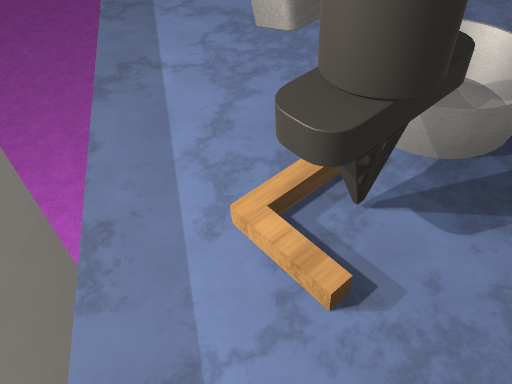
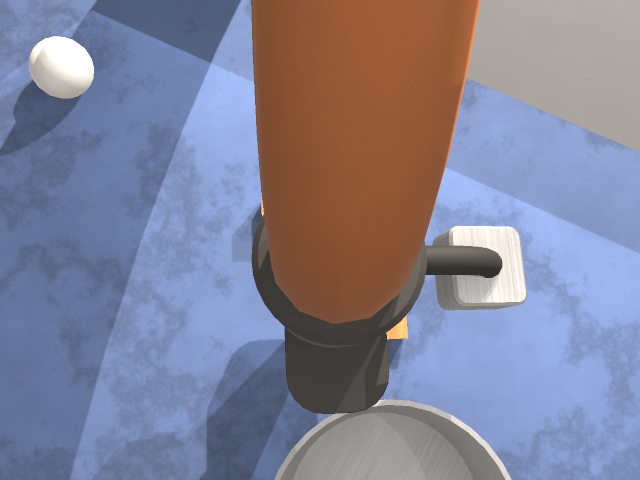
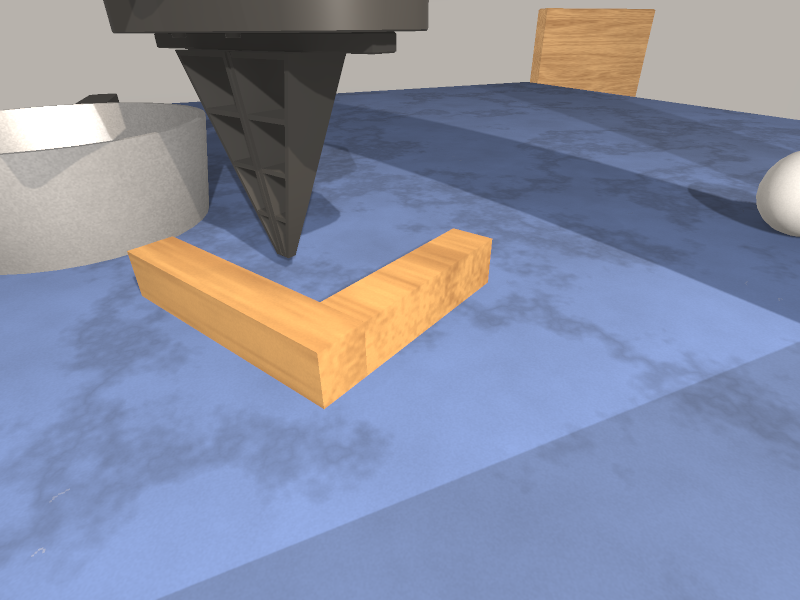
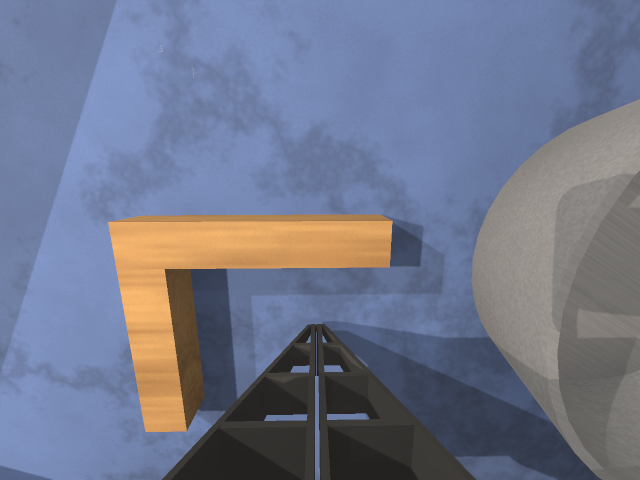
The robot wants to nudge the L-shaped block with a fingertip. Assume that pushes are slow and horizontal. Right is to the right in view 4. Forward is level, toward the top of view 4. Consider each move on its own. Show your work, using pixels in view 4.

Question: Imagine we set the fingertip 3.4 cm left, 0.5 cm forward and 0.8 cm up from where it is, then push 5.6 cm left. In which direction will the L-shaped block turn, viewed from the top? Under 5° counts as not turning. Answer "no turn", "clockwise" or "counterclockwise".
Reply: Center of mass: [218, 285]
Path: [244, 328] to [126, 329]
Looking along the push, its line passes 2.0 cm left of the center of mass.
Pushing on the left turns it clockwise.
Answer: clockwise

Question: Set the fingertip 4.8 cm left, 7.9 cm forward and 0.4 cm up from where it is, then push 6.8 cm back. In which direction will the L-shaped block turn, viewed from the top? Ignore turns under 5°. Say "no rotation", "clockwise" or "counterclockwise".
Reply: Center of mass: [218, 285]
Path: [205, 168] to [218, 313]
Looking along the push, its line passes 0.1 cm right of the center of mass.
That leaves almost no lever to turn it.
Answer: no rotation

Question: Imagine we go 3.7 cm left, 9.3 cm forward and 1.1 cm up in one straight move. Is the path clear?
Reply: Path of the gripper's tip: [316, 328] to [221, 129]
Height above the table: 0.8 cm to 1.9 cm
After 3.7 cm, a finger hits the L-shaped block at [270, 267].
Answer: No
